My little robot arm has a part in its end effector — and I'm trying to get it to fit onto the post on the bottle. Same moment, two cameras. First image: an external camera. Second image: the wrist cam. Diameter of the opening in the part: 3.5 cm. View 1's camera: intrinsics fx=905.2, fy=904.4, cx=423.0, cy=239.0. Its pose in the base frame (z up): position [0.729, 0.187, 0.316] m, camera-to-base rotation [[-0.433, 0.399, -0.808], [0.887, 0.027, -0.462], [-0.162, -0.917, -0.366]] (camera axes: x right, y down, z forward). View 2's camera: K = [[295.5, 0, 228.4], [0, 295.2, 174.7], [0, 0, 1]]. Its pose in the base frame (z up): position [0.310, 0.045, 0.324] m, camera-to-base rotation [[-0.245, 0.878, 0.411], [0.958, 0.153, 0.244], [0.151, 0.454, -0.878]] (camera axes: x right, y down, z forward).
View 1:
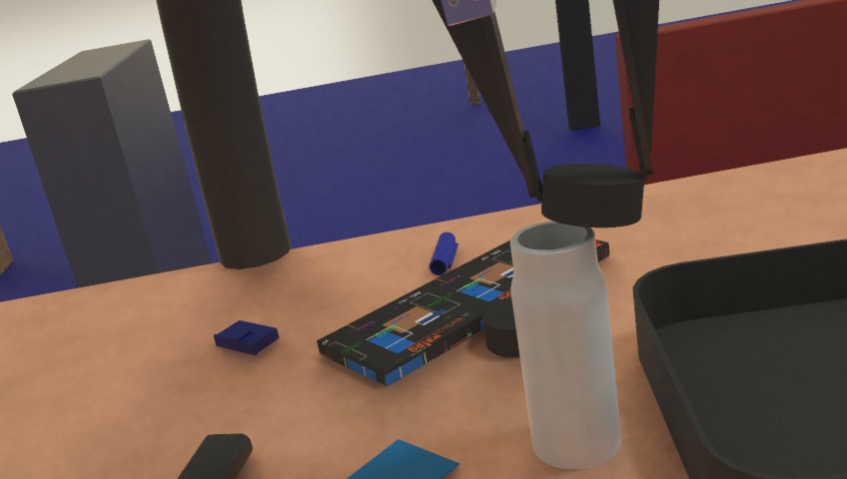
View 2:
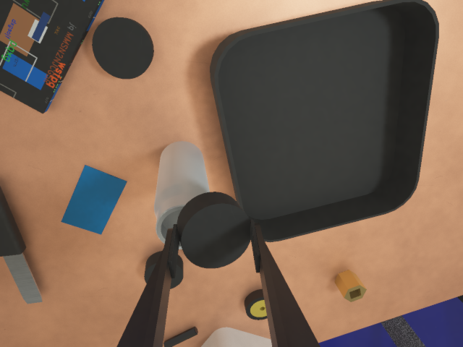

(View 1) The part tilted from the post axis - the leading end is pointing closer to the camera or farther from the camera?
closer
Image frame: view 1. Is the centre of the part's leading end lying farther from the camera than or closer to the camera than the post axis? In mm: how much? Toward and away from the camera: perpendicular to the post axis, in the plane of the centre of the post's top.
farther, 4.9 mm
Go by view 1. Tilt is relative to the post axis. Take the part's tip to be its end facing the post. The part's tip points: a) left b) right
a
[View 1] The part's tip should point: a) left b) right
b
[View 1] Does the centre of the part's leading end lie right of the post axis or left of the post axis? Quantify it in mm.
right, 16.0 mm
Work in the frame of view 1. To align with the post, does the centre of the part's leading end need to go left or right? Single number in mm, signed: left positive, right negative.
16.0
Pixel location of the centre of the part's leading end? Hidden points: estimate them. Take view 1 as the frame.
(590, 214)
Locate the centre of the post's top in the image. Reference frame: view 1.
(551, 235)
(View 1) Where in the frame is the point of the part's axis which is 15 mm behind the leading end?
(593, 177)
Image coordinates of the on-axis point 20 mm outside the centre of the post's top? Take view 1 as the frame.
(546, 188)
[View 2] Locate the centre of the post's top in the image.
(184, 228)
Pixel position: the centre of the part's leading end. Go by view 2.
(210, 222)
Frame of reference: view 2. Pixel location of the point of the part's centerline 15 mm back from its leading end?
(217, 235)
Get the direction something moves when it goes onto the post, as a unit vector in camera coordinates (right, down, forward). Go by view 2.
[-0.15, -0.45, 0.88]
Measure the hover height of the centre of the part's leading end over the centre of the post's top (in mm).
5.1 mm
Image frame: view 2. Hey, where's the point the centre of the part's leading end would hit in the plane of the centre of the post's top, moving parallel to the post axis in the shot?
(209, 217)
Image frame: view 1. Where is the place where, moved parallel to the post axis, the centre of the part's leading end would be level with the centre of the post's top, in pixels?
(592, 226)
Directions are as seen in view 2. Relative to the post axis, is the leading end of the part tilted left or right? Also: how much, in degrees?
left, 8.8 degrees
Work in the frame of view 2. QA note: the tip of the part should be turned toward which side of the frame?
Right
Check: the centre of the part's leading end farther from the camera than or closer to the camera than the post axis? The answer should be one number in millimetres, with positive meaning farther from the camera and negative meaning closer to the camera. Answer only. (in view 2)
-6.0
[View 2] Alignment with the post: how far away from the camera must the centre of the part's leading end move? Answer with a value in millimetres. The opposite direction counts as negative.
6.0
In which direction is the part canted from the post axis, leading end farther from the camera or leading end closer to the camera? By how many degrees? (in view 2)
farther, 7.2 degrees
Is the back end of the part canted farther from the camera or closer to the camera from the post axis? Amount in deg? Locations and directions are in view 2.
closer, 7.2 degrees
